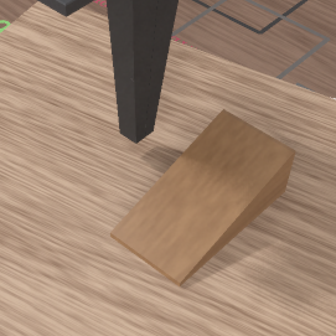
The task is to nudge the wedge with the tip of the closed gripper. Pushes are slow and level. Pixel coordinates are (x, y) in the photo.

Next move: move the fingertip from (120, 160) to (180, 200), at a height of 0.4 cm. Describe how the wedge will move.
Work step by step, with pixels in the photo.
In the photo, it goes mostly right.
The center of mass is at (216, 187). Projected to the push's height, it's at (214, 195).
The push's line passes below the center of mass.
Pushing right, below the center of mass, turns it counterclockwise.
Answer: It slides, and turns counterclockwise by about 15° (seen from above).
